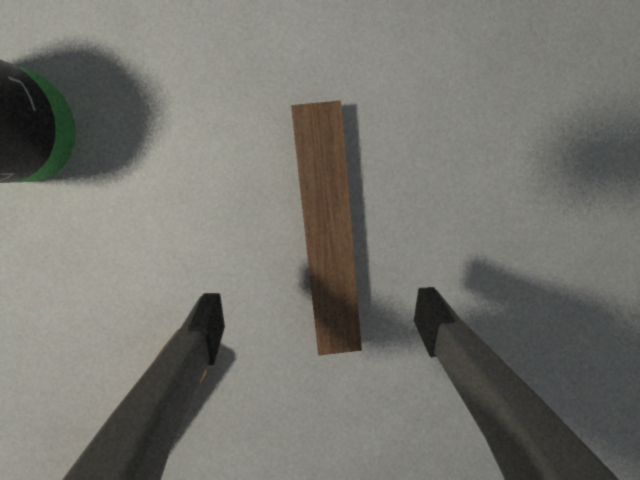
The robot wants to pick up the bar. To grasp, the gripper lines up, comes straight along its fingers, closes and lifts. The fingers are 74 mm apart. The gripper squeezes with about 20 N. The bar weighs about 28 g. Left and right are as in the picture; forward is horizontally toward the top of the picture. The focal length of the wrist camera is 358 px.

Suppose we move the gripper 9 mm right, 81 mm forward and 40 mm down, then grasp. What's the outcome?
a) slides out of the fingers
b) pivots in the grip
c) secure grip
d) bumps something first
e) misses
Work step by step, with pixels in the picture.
Open fingertips: [253, 105] and [415, 105]
Their height above the table: 23 mm
Way in: clear.
Between the pads: nothing. They close 6 mm short of it.
Answer: e

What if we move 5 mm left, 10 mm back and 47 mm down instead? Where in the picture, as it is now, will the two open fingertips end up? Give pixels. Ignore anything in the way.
[234, 295] and [377, 291]

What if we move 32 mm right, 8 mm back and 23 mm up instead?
[309, 358] and [530, 350]
